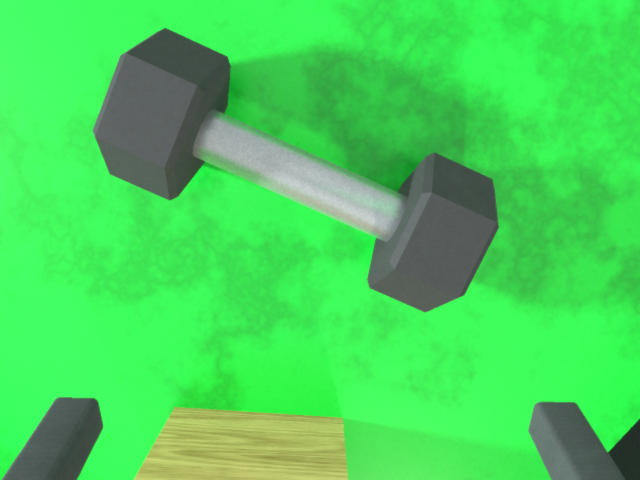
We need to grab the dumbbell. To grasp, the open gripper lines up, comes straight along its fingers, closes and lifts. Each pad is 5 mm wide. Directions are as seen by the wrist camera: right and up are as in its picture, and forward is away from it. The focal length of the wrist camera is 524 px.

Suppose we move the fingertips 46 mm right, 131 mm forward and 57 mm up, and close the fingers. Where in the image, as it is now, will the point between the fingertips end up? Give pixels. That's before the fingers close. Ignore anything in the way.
(424, 182)

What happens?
It slips out as the fingers close.

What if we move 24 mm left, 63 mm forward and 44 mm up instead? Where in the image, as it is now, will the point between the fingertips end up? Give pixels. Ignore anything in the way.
(239, 200)

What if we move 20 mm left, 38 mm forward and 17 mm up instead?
(238, 297)

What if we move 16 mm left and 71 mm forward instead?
(268, 340)

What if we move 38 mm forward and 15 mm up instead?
(317, 307)

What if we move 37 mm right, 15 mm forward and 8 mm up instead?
(490, 352)

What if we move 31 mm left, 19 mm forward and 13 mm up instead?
(176, 325)

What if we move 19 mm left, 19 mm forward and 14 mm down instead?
(231, 451)

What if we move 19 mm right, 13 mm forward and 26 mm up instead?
(407, 269)
